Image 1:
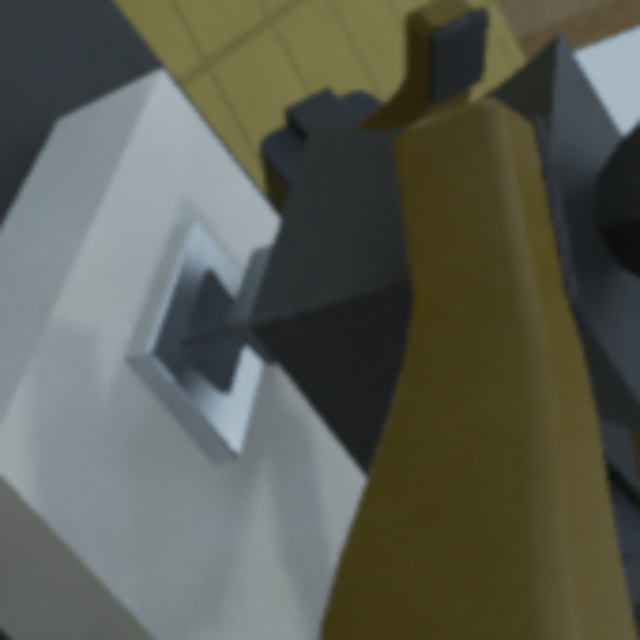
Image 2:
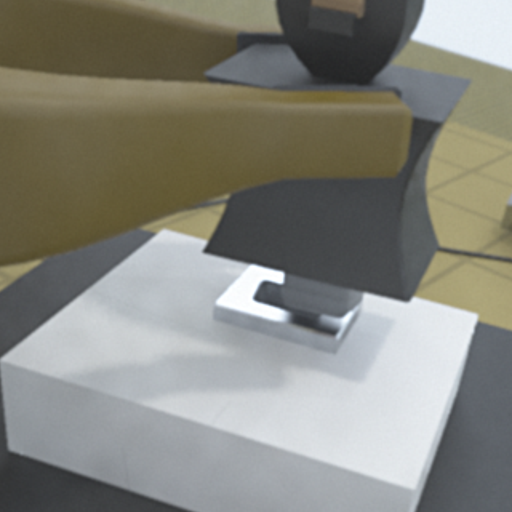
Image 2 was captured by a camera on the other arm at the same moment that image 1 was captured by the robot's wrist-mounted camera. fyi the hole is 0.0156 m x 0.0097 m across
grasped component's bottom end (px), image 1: [257, 309]
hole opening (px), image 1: [216, 333]
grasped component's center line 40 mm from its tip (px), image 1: [599, 223]
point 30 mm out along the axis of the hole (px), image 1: [456, 263]
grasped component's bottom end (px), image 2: [319, 301]
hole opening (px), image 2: [291, 299]
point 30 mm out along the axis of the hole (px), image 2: [311, 146]
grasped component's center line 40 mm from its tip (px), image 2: [343, 82]
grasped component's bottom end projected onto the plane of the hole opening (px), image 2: [317, 314]
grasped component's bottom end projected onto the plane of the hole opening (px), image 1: [239, 315]
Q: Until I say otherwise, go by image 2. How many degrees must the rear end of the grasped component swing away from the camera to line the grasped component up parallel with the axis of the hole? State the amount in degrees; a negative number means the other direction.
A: 0.8
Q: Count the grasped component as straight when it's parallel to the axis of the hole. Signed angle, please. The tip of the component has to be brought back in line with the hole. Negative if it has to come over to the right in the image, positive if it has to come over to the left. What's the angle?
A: 2.2°
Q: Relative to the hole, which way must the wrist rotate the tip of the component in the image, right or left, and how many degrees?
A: Left, 2.2 degrees
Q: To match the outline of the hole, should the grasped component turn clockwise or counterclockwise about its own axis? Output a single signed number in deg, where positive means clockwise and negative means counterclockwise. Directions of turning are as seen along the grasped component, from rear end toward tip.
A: -0.3
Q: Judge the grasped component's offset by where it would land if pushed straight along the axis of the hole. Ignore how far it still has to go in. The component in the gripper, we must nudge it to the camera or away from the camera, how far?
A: Away from the camera, 4 mm.
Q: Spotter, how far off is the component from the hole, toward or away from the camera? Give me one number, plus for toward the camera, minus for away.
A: +4 mm
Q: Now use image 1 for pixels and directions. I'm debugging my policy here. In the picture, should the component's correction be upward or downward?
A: Downward
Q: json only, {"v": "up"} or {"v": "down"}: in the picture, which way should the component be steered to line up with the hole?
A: {"v": "down"}
